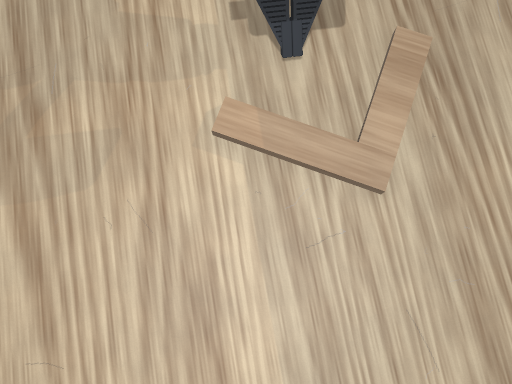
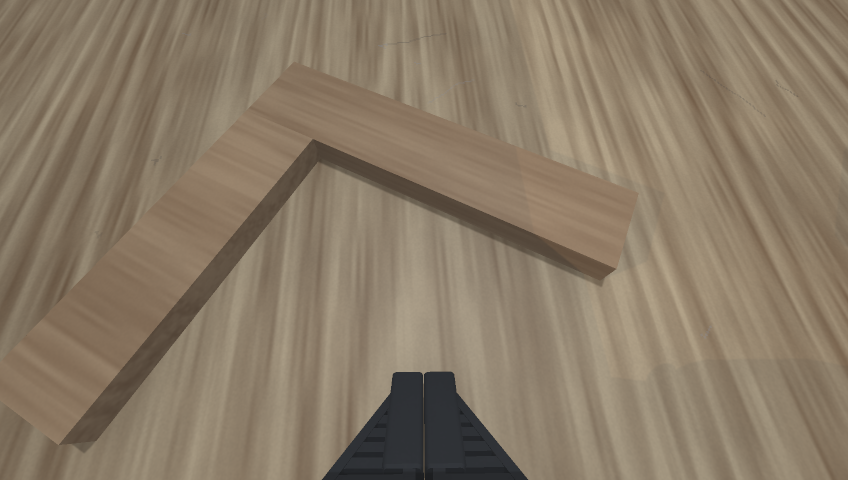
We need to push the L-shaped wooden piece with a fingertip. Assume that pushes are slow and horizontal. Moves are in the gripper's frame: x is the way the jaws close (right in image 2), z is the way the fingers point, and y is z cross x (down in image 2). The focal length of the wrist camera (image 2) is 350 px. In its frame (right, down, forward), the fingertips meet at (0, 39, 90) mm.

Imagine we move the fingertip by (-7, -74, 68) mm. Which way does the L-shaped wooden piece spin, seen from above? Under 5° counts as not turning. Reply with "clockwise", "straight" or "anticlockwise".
anticlockwise

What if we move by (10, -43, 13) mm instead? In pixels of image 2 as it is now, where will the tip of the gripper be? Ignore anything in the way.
(460, 214)

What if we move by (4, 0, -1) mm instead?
(437, 392)

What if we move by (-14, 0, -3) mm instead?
(365, 400)
